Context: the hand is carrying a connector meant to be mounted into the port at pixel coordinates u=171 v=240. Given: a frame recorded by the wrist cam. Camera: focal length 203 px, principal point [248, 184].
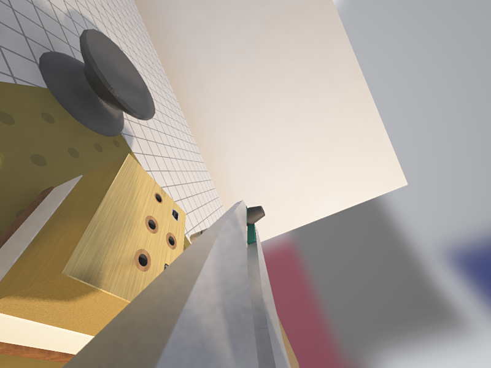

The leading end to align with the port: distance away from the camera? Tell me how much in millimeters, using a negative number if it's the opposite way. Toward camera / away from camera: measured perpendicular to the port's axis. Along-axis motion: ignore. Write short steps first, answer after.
Leading end at [191, 239], port at [171, 240]
Gap along the axis ≈ 20.3 mm
Pushed straight in, it lands at [164, 250]
Its miss has a component of 9.4 px closer to the camera
Scale that way ≈ 0.83 px/mm
Offset = 9.4 / 0.83 = 11.3 mm
=> 11.3
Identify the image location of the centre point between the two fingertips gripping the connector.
[247, 215]
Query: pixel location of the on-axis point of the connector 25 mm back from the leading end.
[225, 226]
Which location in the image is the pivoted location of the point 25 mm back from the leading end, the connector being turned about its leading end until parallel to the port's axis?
[226, 225]
